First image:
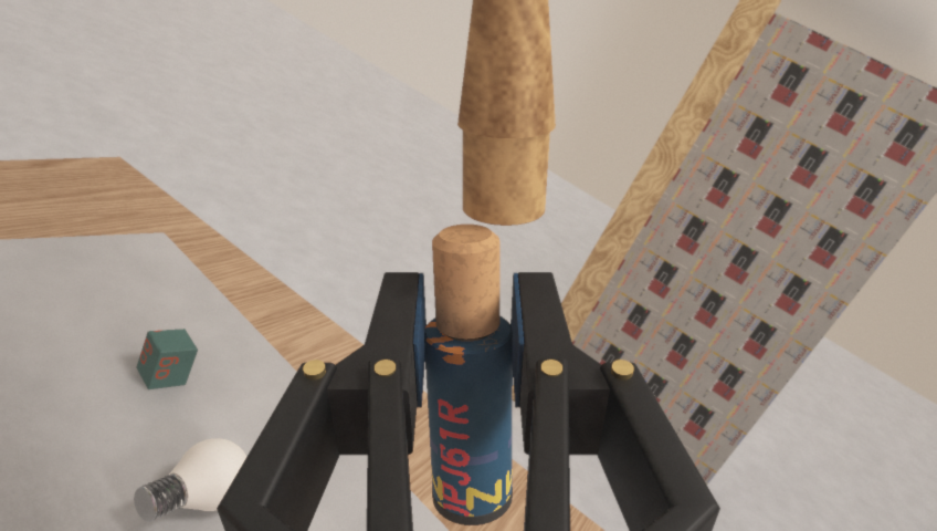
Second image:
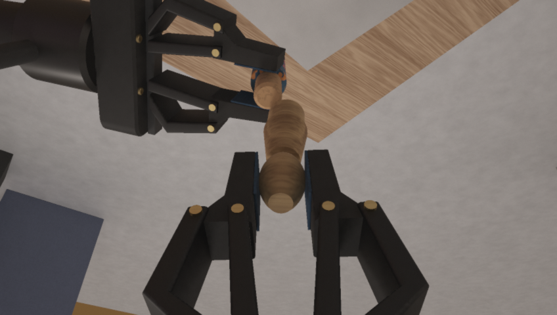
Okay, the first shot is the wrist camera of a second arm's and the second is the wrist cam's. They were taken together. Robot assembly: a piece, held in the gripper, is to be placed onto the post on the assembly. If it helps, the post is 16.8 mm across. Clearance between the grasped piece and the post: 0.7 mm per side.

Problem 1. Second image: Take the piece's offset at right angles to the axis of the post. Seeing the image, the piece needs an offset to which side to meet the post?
The left

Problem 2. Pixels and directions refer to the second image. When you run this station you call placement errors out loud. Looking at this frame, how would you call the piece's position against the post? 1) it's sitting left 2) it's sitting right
2

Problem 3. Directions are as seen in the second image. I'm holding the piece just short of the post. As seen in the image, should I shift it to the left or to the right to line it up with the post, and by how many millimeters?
To the left, 11 mm

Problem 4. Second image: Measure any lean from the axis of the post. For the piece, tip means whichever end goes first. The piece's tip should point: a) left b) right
a

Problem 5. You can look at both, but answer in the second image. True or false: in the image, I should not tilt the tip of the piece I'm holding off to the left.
False

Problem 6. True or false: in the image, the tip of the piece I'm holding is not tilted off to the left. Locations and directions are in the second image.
True

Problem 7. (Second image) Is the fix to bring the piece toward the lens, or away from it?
Toward the lens, 12 mm.

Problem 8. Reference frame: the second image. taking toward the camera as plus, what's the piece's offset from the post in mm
-12 mm

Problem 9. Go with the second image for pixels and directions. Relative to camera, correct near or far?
Near
